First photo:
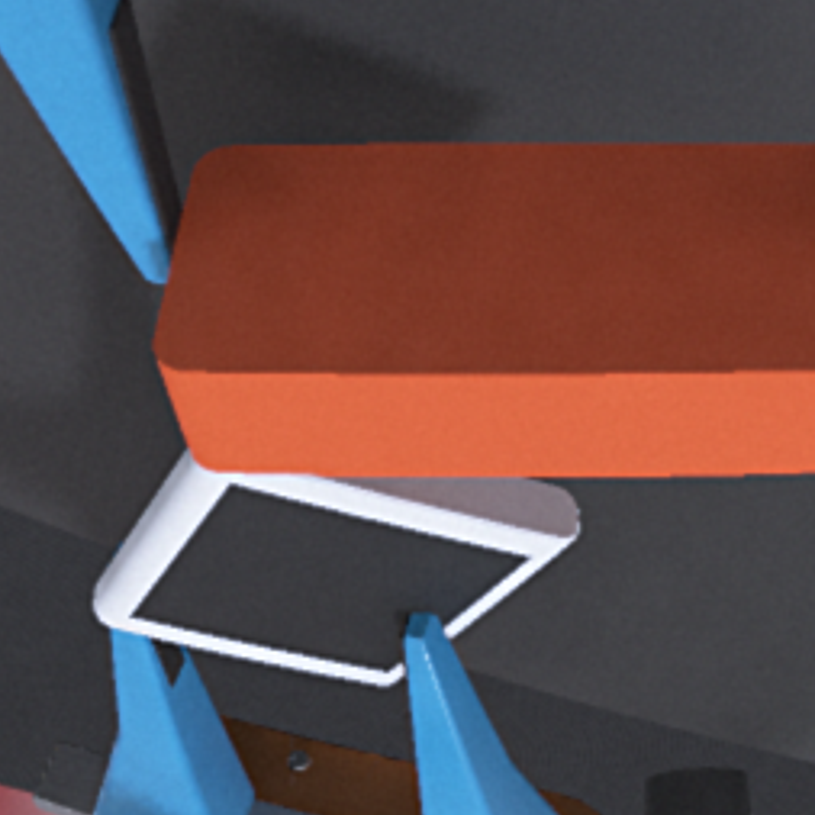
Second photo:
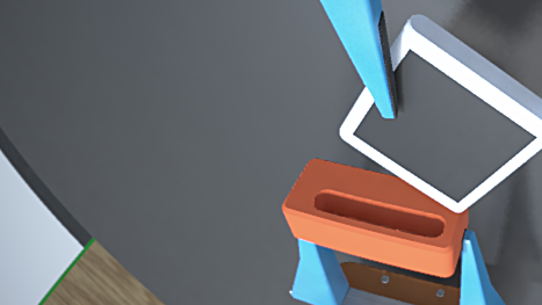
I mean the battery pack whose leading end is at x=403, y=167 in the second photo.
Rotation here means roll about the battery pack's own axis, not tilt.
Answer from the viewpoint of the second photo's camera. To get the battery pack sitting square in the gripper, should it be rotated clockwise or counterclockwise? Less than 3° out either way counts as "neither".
Counterclockwise
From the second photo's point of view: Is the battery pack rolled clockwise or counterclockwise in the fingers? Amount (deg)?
Clockwise, 19°
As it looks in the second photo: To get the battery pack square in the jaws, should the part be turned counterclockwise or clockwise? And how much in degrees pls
Counterclockwise, 19°
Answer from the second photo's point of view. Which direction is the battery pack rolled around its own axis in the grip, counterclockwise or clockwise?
Clockwise
